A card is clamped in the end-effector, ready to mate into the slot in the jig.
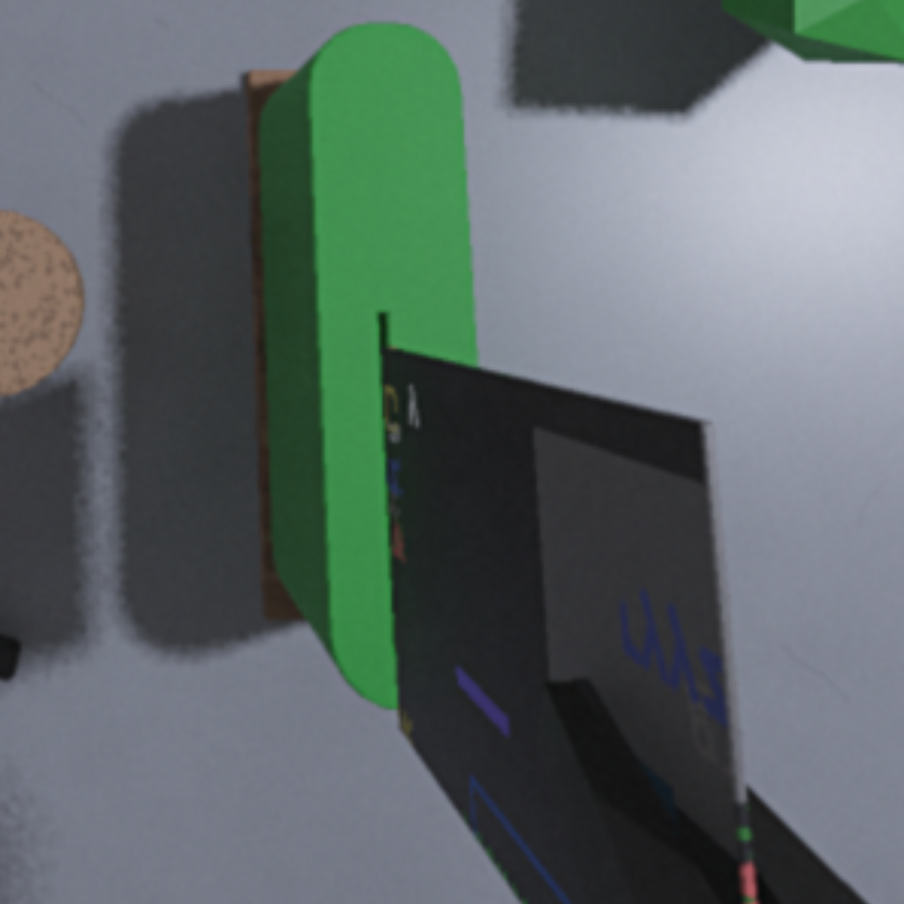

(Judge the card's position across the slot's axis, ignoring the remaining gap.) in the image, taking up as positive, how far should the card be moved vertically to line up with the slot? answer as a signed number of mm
+4.0 mm

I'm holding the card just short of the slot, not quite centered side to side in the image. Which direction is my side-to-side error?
Leftward.

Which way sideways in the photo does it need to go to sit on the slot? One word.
right

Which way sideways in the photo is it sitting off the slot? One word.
left
